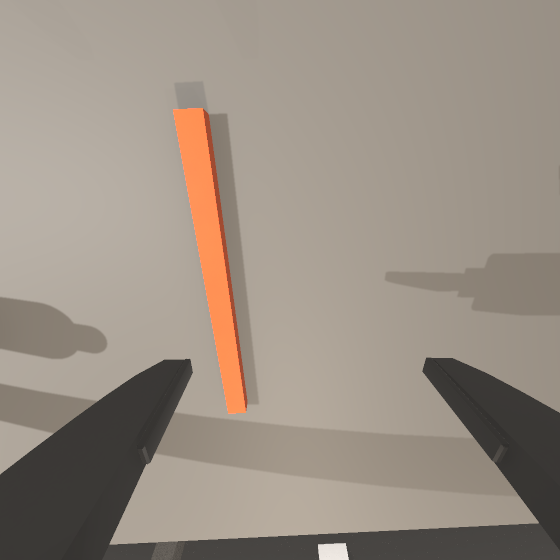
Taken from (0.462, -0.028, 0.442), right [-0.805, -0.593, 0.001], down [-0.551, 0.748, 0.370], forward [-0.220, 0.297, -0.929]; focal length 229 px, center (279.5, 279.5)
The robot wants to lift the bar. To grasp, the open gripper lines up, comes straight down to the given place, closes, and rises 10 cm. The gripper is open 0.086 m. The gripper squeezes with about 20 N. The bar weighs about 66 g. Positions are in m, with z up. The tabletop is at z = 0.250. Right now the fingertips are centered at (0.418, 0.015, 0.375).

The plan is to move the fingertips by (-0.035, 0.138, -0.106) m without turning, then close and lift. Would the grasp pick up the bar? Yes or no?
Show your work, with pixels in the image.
Open fingertips: (194, 393) and (279, 393)
Their height above the table: 0.019 m
Way in: clear.
Between the pads: nothing. They close 0.005 m short of it.
Answer: No
